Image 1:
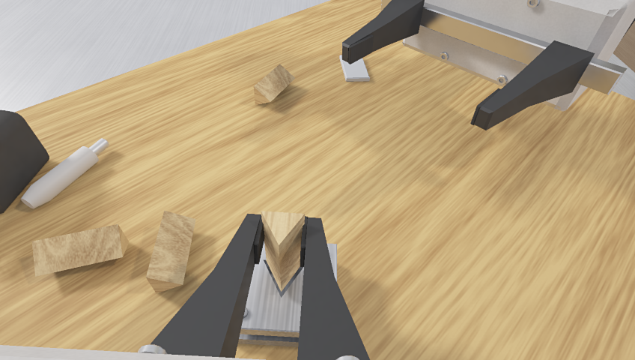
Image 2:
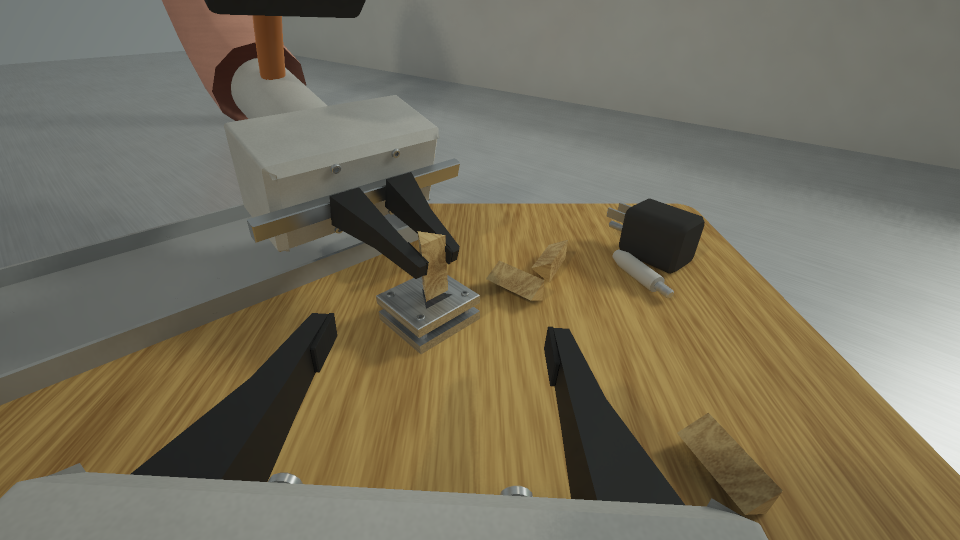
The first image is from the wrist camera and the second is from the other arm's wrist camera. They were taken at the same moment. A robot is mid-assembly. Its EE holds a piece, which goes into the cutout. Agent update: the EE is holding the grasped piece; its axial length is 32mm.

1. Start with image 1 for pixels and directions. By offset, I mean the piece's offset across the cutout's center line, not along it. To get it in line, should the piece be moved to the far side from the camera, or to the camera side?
To the far side from the camera, 0.8 mm.
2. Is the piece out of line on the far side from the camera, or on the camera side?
On the camera side, 0.8 mm.
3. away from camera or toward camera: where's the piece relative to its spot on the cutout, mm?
toward camera, 0.8 mm
